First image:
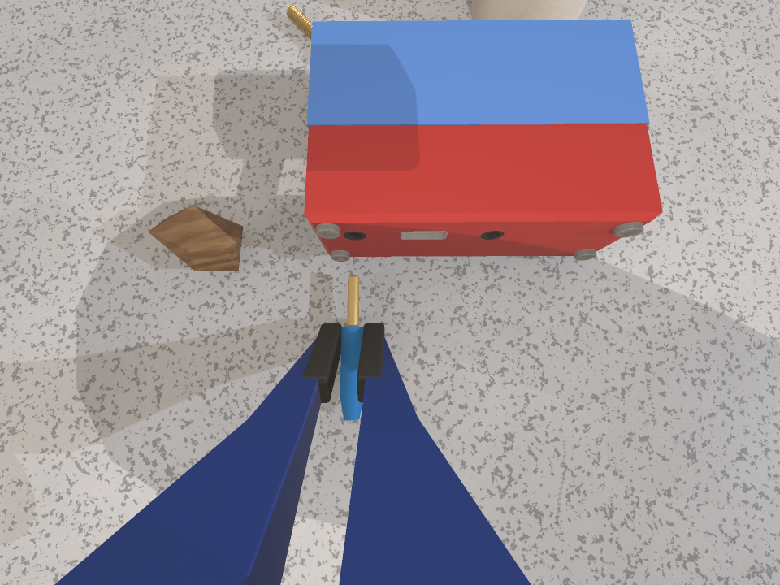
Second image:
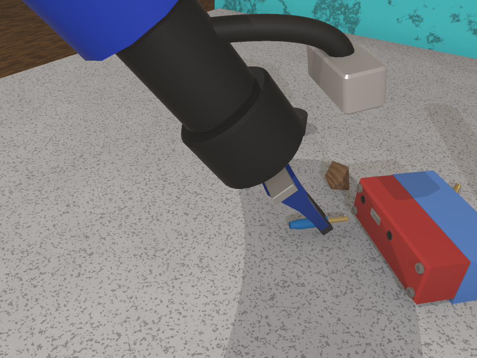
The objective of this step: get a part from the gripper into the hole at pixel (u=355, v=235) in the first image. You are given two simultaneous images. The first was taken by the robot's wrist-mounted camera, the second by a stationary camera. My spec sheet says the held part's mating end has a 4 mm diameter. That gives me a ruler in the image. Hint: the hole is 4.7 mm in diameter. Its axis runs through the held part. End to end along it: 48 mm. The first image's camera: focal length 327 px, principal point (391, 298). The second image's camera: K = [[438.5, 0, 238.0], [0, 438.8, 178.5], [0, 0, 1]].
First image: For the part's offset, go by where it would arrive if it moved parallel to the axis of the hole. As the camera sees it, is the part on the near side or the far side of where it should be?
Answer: the far side
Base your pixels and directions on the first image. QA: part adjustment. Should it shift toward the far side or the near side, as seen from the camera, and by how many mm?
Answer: Near side, 20 mm
